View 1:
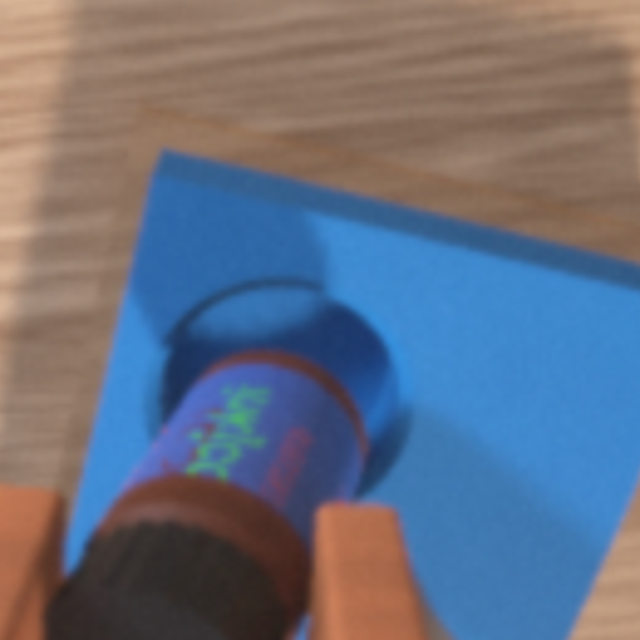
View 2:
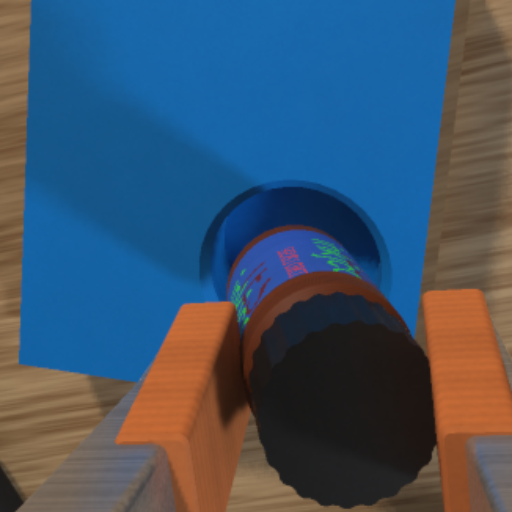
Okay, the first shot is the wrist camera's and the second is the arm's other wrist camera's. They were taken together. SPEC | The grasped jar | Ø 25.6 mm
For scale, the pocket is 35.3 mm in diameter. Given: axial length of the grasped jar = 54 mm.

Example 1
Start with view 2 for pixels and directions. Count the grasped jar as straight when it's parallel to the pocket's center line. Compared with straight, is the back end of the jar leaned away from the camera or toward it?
Toward the camera

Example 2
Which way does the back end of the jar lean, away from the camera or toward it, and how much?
Toward the camera, 10 degrees.

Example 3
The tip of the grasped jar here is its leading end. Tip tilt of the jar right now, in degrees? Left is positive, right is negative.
+12°

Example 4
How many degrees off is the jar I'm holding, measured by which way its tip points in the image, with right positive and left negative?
-12°
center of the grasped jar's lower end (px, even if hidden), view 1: [277, 428]
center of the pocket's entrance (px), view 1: [279, 407]
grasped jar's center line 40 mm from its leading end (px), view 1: [185, 602]
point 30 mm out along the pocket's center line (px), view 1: [283, 510]
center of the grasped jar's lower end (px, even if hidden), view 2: [291, 288]
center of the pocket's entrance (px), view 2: [293, 273]
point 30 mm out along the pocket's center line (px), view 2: [275, 345]
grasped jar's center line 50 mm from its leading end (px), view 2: [346, 402]
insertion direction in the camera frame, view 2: [0.13, -0.15, 0.98]
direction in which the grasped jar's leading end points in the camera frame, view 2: [-0.11, -0.04, 0.99]
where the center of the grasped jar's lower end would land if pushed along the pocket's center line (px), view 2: [295, 273]
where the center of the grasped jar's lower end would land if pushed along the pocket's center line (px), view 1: [277, 407]

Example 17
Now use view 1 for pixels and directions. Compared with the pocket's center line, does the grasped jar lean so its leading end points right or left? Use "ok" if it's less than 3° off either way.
right

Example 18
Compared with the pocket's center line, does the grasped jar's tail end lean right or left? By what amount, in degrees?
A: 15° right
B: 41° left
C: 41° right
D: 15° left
D
